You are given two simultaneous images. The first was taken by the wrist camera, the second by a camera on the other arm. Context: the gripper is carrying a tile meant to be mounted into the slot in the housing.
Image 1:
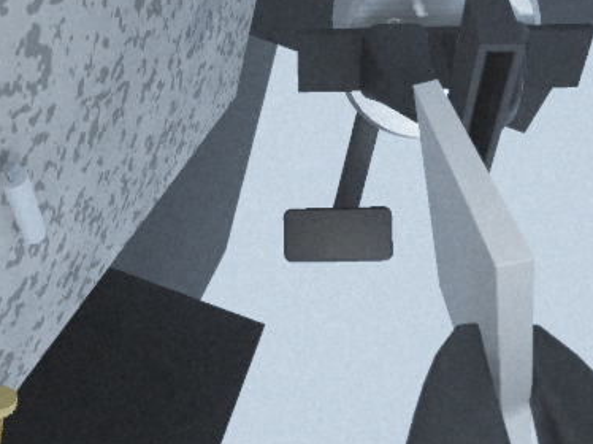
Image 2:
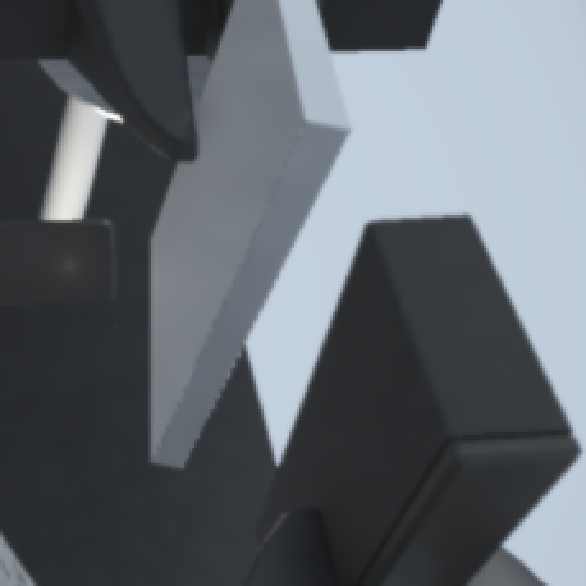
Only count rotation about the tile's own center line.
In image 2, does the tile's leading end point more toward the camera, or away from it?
toward
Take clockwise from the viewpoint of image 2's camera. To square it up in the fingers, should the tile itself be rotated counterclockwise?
yes
